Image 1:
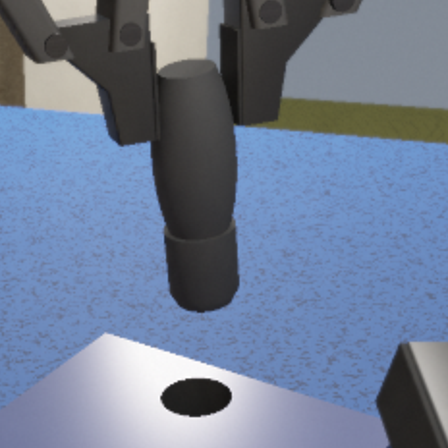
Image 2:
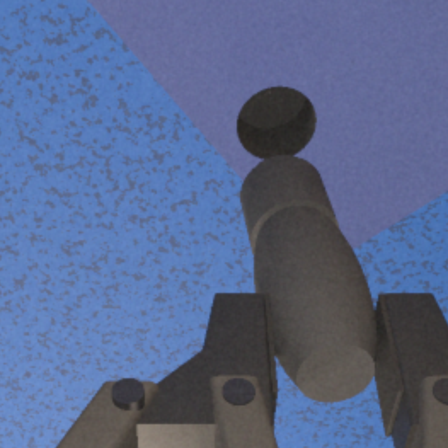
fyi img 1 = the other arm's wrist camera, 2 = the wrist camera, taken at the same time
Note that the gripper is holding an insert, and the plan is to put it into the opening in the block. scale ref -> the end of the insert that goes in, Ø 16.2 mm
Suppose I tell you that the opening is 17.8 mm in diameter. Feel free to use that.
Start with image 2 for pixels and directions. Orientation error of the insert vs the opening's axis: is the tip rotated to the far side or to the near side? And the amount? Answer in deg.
1 degree to the near side
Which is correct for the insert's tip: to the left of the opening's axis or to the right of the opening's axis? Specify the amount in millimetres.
2 mm left
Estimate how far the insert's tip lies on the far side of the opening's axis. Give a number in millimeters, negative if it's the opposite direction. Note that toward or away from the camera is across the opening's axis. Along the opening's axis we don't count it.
-2
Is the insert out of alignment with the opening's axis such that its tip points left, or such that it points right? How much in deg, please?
2 degrees left
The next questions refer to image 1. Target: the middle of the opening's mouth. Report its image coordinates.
(196, 396)
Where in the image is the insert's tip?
(205, 298)
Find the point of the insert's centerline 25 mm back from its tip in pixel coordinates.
(197, 201)
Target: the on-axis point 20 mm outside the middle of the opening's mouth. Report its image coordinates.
(193, 328)
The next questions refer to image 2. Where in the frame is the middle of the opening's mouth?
(276, 124)
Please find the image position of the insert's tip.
(279, 185)
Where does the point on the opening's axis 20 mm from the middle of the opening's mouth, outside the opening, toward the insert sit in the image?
(287, 169)
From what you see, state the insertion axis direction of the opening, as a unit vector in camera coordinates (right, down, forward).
[-0.03, -0.66, 0.75]
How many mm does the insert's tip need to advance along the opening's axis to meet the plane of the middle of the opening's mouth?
28 mm
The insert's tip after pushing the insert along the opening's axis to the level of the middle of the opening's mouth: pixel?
(264, 119)
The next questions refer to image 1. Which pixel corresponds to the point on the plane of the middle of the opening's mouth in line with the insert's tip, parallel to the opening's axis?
(208, 397)
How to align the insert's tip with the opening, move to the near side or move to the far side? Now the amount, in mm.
1 mm to the far side
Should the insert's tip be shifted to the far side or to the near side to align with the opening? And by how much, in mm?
1 mm to the far side
